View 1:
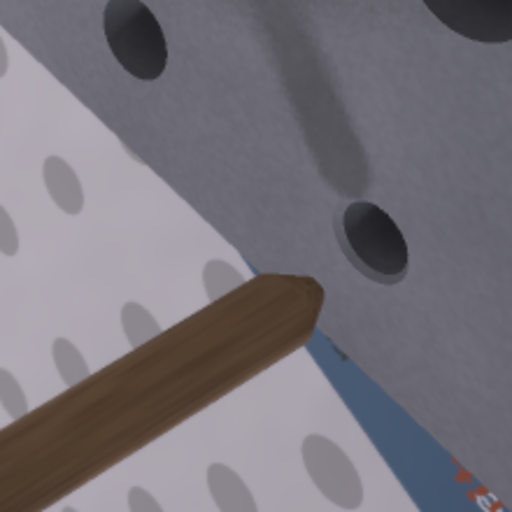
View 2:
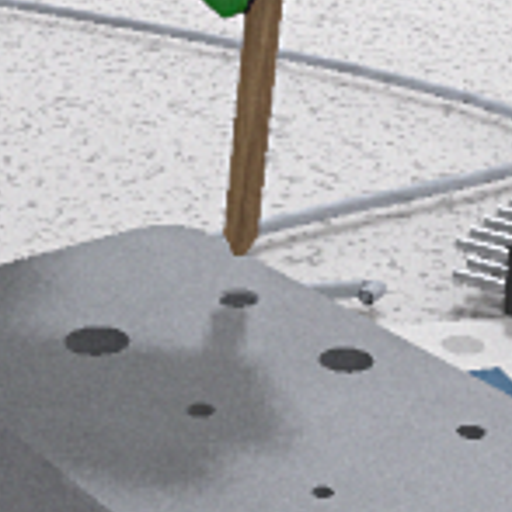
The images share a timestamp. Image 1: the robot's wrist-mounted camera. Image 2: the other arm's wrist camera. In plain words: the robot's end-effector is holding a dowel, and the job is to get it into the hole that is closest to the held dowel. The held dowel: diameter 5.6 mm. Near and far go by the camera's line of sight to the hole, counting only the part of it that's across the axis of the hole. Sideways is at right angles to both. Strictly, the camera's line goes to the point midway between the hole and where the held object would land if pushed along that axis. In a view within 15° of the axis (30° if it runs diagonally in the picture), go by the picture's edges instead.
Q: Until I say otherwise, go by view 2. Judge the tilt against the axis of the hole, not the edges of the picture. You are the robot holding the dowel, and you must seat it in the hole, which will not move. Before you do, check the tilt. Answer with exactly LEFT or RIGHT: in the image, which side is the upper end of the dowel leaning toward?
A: RIGHT
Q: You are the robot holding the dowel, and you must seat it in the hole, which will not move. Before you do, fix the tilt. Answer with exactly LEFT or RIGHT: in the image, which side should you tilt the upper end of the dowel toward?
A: LEFT
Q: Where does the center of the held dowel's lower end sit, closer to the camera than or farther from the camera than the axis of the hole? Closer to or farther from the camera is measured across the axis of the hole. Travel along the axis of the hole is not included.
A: Farther
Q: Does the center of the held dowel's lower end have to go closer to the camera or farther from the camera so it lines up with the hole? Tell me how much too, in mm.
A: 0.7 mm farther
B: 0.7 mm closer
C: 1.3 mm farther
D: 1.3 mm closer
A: D
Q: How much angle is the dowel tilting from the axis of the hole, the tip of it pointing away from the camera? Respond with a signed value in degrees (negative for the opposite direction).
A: -5
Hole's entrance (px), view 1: (369, 240)
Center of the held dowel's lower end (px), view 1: (314, 288)
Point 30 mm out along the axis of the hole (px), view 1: (70, 387)
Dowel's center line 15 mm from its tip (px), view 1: (165, 380)
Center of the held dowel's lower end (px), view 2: (238, 254)
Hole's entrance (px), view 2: (237, 297)
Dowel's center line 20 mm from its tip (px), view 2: (251, 132)
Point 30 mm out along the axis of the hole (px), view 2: (241, 119)
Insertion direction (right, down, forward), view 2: [-0.03, 0.89, 0.46]
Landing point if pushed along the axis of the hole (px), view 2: (238, 294)
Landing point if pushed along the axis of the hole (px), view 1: (377, 256)
